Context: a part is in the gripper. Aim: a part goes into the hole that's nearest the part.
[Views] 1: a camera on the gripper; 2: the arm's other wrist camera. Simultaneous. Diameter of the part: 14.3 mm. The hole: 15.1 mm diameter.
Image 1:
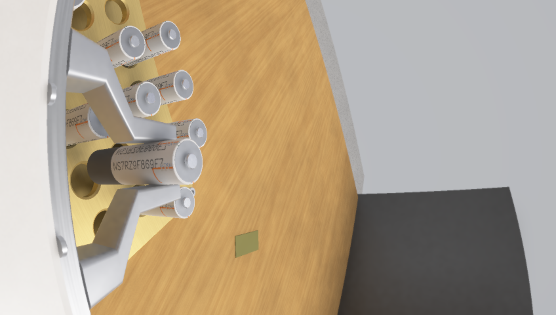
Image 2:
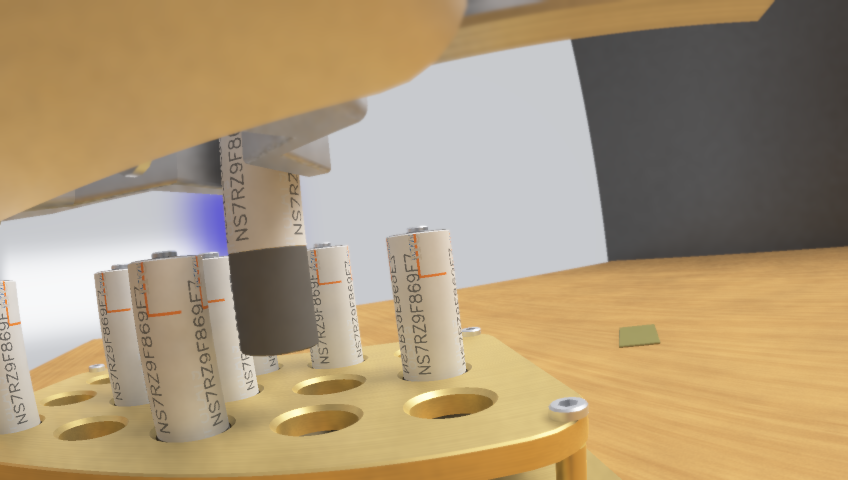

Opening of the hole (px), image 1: (86, 180)
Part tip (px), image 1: (100, 167)
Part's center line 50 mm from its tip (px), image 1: (189, 161)
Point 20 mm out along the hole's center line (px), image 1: (110, 179)
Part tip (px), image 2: (280, 348)
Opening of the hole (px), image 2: (316, 418)
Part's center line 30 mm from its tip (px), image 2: (260, 182)
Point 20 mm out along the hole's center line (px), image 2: (298, 309)
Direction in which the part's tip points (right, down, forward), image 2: [0.12, 0.99, -0.02]
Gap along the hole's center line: 13 mm
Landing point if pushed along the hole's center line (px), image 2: (292, 417)
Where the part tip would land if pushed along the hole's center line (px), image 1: (85, 168)
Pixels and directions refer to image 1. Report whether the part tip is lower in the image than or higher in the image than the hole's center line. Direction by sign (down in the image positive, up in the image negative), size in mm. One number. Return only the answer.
-5
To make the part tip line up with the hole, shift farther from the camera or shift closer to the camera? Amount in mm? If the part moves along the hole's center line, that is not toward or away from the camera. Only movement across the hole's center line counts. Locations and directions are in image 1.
0 mm
